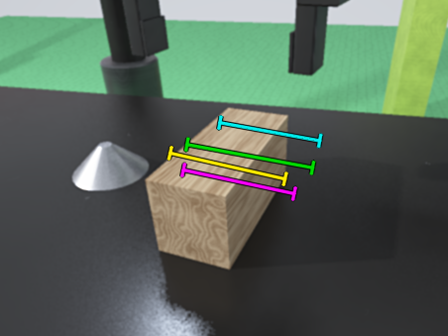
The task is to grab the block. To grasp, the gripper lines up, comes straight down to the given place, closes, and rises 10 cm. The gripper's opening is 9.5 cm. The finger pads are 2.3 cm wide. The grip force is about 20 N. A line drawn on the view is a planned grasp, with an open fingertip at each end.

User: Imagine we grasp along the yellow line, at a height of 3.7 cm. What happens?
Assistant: It's held firmly, and lifts cleanly.
